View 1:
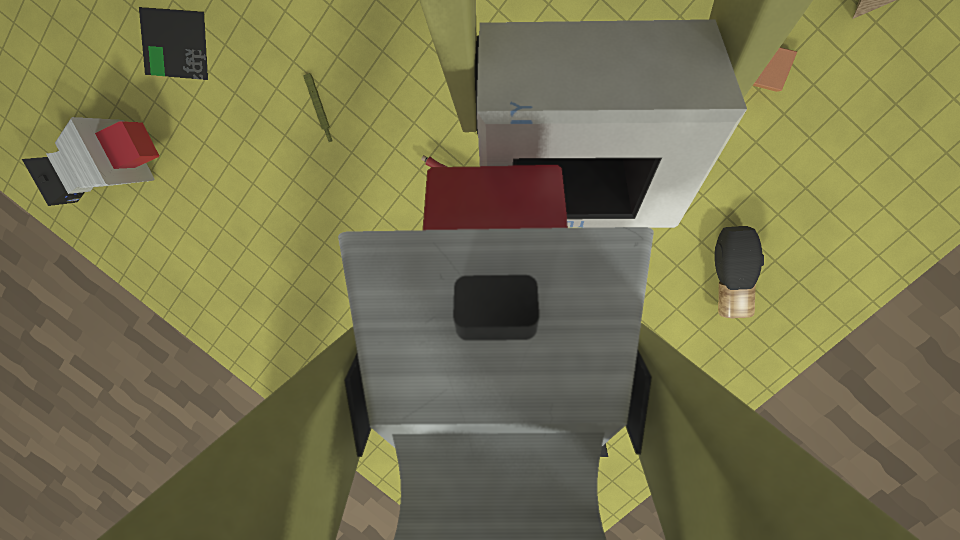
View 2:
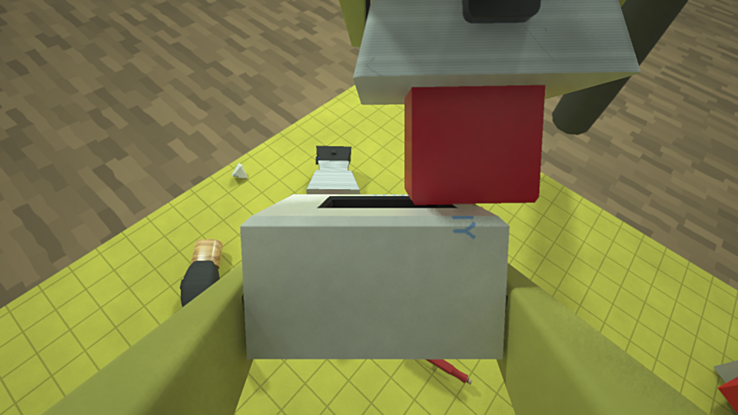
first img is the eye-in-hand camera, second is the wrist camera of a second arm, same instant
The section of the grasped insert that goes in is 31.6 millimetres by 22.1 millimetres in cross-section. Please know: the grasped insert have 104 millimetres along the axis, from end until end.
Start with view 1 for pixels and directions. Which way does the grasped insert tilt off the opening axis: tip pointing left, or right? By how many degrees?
left, 1°

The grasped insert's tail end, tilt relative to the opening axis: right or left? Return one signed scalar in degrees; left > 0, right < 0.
-1

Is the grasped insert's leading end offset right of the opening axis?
no

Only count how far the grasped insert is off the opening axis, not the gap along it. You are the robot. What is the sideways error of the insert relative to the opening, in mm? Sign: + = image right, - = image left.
-21.7 mm

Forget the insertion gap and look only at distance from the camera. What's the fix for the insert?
Move it away from the camera.

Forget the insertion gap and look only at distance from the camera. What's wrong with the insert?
Too close to the camera.

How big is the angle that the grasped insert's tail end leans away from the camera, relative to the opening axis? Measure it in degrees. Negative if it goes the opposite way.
-1

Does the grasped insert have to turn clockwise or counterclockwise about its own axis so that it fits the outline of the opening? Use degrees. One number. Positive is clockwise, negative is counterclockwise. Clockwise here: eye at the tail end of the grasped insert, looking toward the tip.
0
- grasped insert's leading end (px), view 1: x=494, y=193
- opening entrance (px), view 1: x=579, y=191
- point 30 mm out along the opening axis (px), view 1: x=590, y=297
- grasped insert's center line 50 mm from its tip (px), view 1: x=497, y=387
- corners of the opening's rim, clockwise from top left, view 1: x=517, y=161, x=656, y=160, x=632, y=217, x=514, y=217
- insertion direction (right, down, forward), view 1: [0.01, -0.88, 0.48]
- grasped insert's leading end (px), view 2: x=464, y=197
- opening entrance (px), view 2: x=385, y=201
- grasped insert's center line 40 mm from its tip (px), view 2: x=467, y=46
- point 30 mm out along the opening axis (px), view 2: x=386, y=90
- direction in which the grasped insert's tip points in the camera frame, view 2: [0.02, 0.99, 0.16]
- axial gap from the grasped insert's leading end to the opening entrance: 1.1 mm
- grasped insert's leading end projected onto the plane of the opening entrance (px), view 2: x=464, y=201
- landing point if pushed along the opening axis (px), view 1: x=494, y=190

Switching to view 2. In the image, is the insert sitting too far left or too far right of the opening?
Right
